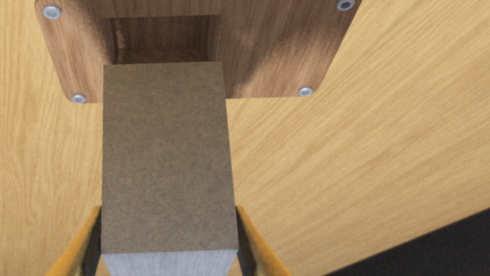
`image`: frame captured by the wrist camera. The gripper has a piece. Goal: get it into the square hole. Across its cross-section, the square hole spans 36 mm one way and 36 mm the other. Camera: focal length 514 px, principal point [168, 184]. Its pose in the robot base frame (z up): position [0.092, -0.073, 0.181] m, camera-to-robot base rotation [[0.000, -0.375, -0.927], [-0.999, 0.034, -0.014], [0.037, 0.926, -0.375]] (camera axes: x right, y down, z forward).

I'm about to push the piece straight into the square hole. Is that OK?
Yes. It's lined up and straight, so push it straight in.
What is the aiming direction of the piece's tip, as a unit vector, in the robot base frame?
[0.00, 0.00, -1.00]
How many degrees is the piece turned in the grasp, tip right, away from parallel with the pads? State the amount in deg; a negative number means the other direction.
-2
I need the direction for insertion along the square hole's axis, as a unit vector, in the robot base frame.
[0.00, 0.00, -1.00]
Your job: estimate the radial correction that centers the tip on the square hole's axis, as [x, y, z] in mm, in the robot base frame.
[0.0, 0.0, 0.0]
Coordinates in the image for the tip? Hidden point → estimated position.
[163, 94]
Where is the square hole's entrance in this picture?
[161, 53]
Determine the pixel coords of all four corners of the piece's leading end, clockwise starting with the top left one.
[103, 64], [222, 61], [212, 119], [115, 122]
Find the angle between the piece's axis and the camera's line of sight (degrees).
58
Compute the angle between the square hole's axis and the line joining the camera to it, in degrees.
54
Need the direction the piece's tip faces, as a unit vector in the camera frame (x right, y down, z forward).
[-0.04, -0.93, 0.37]
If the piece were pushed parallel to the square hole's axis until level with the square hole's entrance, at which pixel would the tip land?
[161, 53]
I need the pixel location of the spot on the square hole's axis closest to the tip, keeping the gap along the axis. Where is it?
[163, 94]
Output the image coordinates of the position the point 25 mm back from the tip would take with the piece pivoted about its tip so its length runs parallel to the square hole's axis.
[166, 163]
